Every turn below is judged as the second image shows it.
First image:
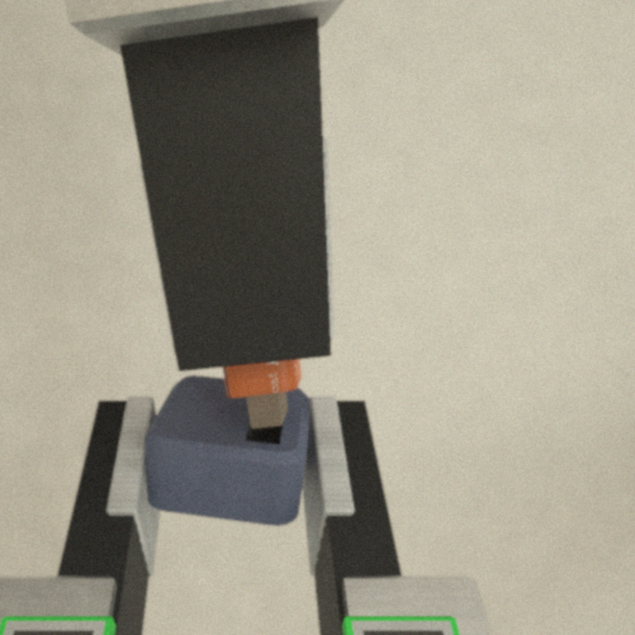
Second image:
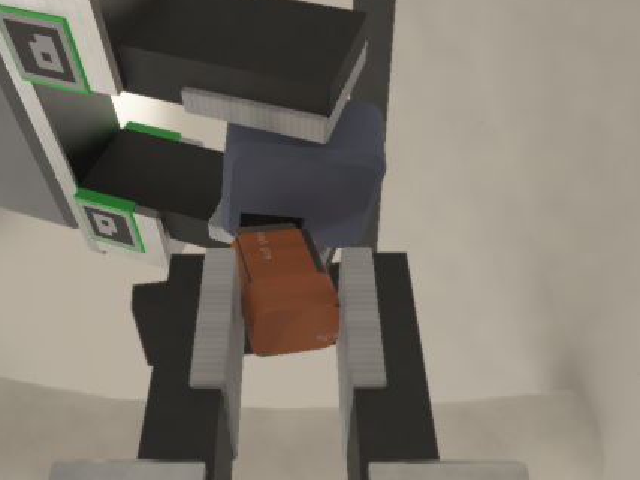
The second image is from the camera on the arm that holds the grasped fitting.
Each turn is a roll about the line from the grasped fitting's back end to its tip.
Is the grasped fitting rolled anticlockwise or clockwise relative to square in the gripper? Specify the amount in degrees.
clockwise, 7°
